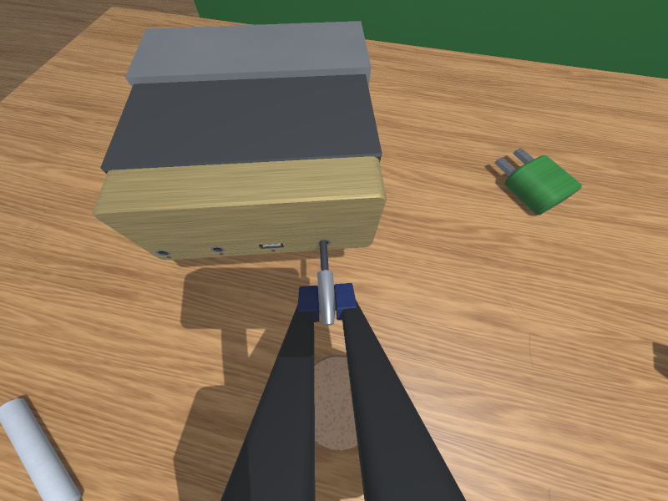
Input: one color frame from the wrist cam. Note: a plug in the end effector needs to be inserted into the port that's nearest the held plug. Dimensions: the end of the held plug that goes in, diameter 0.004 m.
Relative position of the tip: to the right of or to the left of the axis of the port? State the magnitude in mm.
1 mm left
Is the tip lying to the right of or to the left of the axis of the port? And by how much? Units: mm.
1 mm left
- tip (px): x=323, y=241
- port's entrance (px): x=324, y=242
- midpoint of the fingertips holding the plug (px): x=326, y=290
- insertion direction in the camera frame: [-0.07, -0.90, 0.42]
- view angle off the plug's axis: 62.9°
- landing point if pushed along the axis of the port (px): x=323, y=240
